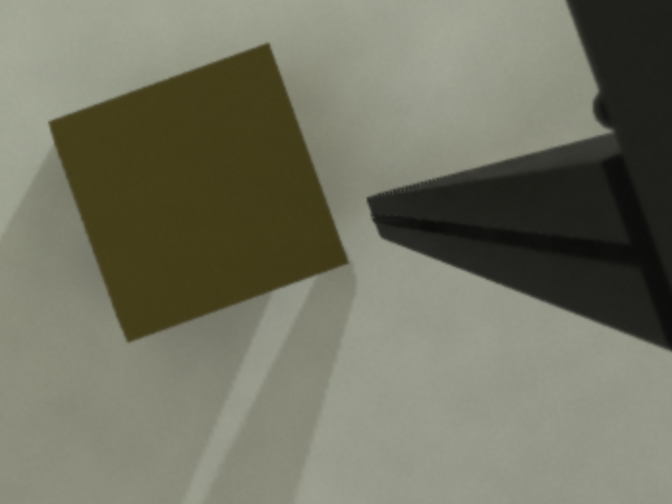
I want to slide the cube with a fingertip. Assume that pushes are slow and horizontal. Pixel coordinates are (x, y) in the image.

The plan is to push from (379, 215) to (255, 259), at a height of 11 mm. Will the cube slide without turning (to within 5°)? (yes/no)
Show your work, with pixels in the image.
In the image, it goes mostly left.
The center of mass is at (183, 195). Projected to the push's height, it's at (176, 197).
The push's line passes below the center of mass.
Pushing left, below the center of mass, turns it clockwise.
Answer: no
